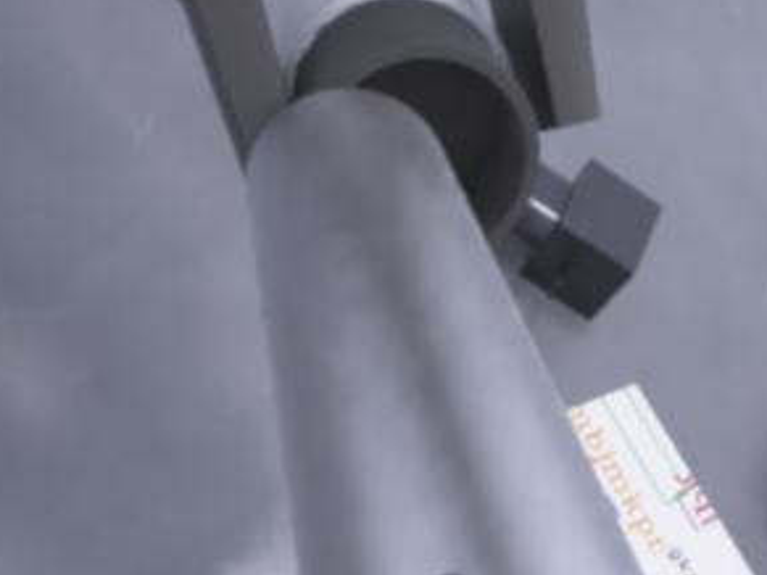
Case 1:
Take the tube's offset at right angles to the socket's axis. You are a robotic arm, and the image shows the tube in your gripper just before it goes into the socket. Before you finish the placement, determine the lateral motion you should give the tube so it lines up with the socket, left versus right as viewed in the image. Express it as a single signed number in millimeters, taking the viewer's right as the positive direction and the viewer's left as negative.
+10.5 mm
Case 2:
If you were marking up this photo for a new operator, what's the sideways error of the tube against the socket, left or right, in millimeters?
Left, 10.5 mm
